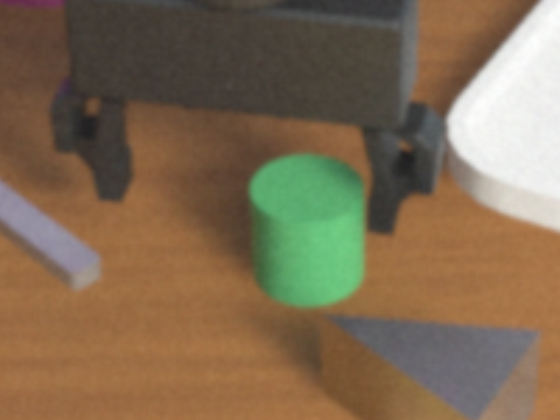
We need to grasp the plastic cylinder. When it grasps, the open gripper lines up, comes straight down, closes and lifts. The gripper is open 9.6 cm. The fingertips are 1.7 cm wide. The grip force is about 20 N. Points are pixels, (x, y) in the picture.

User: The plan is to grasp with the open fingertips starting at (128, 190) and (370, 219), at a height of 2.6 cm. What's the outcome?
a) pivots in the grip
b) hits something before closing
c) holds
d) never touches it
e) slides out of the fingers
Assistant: c
